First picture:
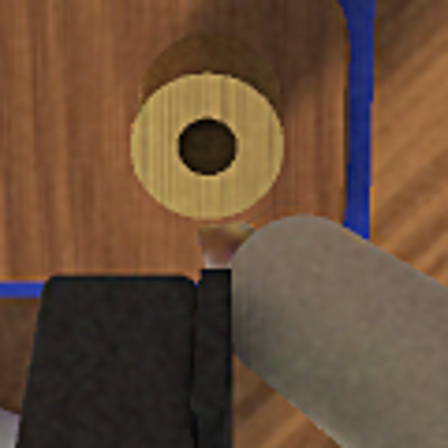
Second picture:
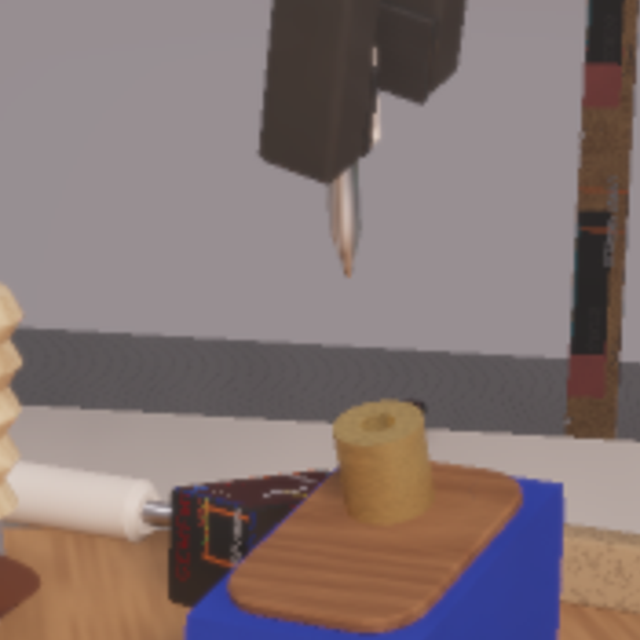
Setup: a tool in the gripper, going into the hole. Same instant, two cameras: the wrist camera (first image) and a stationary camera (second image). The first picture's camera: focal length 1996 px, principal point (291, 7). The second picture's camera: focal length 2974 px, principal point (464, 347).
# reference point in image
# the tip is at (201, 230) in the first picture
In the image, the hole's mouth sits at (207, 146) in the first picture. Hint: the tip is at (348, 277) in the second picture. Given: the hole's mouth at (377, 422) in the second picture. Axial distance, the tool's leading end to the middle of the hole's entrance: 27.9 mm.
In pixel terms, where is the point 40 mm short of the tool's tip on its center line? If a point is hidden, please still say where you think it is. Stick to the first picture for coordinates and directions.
(384, 358)
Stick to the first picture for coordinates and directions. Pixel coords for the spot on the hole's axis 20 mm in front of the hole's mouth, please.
(202, 214)
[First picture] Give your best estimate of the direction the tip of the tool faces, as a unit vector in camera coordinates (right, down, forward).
[-0.37, -0.13, 0.92]
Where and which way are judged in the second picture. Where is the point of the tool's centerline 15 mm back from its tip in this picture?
(343, 189)
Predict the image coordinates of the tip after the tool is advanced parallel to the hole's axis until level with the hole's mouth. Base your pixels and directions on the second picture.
(371, 421)
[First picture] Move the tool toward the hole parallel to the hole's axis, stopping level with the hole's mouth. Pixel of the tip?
(208, 134)
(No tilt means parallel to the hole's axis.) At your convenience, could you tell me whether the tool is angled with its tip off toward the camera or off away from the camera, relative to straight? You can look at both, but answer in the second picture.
Toward
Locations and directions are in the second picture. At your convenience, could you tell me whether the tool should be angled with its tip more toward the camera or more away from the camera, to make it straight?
Away
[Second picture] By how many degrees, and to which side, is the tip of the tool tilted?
6° to the left
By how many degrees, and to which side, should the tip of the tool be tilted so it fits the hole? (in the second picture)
6° to the right
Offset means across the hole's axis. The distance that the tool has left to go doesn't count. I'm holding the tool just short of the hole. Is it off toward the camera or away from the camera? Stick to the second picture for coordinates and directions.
It's off away from the camera.
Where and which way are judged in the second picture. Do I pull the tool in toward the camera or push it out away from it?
Pull it in toward the camera, 0.8 mm.
